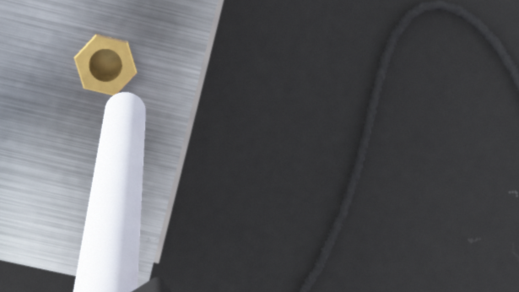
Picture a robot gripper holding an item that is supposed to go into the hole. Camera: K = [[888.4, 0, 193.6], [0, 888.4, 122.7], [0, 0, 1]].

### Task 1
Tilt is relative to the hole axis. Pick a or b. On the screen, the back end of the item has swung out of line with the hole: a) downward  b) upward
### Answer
a

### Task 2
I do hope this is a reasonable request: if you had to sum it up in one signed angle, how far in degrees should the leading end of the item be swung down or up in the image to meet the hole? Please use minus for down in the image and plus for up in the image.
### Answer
-12°

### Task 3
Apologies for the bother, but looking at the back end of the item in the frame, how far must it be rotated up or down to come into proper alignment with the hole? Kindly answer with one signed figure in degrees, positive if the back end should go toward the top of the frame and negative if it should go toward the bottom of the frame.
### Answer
+12°

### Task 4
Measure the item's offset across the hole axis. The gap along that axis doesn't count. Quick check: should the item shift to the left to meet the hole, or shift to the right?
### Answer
It should shift to the left.

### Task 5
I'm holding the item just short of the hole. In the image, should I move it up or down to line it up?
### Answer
up
